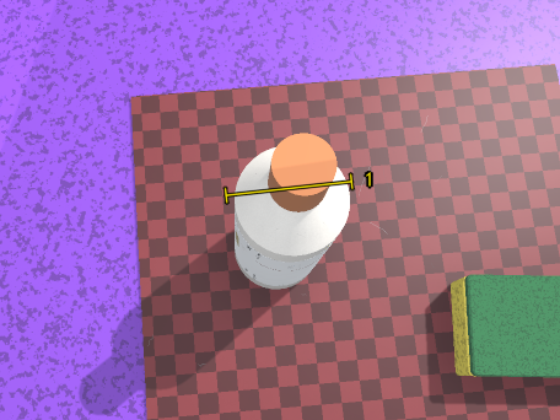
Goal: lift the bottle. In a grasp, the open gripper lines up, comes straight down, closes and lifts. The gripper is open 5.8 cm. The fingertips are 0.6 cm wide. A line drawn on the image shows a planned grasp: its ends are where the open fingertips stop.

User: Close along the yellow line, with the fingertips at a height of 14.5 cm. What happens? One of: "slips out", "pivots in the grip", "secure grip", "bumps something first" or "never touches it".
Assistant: secure grip
